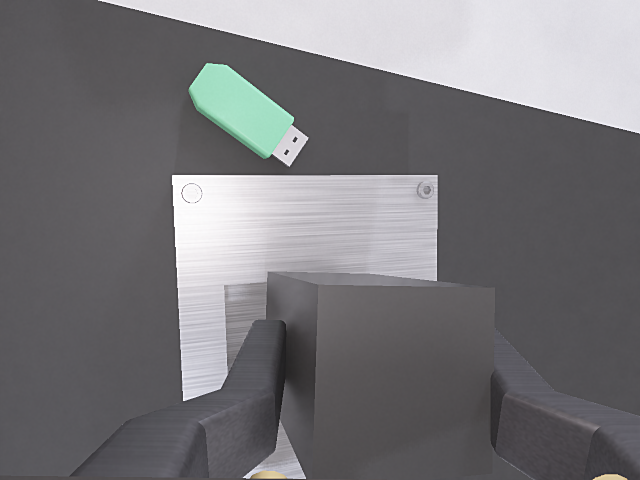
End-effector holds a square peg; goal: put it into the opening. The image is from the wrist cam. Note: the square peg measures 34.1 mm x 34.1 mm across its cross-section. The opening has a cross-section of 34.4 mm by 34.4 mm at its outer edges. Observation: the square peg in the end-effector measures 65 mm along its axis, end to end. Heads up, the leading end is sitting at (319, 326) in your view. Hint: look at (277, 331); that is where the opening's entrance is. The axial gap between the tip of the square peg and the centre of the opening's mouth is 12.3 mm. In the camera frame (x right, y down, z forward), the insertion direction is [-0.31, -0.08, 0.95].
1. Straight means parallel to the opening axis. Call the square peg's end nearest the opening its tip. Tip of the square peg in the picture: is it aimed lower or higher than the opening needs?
lower
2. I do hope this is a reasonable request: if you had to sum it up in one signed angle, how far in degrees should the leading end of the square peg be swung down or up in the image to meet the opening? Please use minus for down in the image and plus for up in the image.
+6°
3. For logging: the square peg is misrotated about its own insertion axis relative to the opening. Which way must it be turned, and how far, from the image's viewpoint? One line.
counterclockwise 5 degrees
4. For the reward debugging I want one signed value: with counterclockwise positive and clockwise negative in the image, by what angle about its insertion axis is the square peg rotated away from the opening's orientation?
-5°
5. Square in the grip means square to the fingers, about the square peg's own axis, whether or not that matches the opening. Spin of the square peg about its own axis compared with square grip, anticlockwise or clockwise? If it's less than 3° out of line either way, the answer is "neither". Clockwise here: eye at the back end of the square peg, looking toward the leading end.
neither
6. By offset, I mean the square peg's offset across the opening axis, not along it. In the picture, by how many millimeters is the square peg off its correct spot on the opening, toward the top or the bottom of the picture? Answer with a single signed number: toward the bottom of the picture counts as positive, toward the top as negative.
-4 mm
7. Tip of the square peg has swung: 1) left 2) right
2
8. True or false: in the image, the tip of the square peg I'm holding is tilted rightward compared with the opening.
True
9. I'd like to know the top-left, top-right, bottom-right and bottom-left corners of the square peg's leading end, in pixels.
(267, 271), (371, 273), (368, 378), (263, 382)
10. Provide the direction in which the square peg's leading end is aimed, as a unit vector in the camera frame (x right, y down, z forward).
[-0.24, 0.03, 0.97]
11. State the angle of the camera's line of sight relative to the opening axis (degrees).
20
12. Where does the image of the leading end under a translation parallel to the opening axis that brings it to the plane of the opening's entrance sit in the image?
(308, 317)
